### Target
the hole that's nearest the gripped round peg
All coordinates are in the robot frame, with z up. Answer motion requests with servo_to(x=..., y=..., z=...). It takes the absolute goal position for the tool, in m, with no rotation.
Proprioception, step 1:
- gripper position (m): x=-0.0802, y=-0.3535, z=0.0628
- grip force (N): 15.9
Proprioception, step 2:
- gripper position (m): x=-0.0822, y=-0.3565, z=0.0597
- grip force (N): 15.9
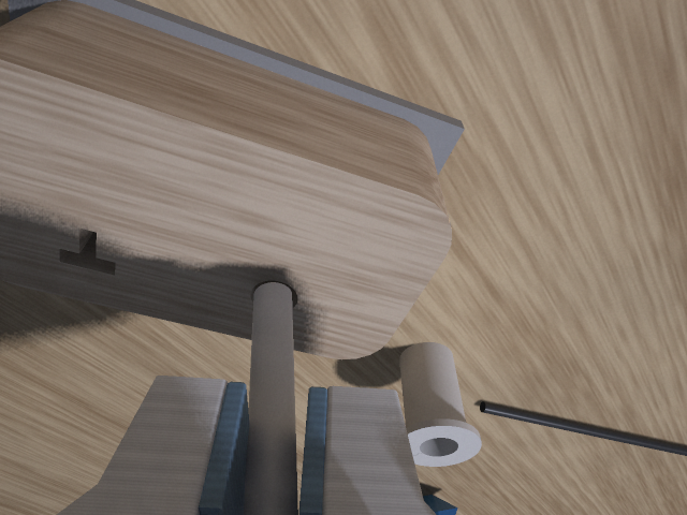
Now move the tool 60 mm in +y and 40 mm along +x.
servo_to(x=-0.0422, y=-0.2965, z=0.0597)

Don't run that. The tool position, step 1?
x=-0.0802, y=-0.3535, z=0.0628

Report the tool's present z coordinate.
0.0597

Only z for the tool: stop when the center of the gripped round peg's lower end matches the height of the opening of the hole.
servo_to(x=-0.0822, y=-0.3565, z=0.0579)

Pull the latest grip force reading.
15.9 N
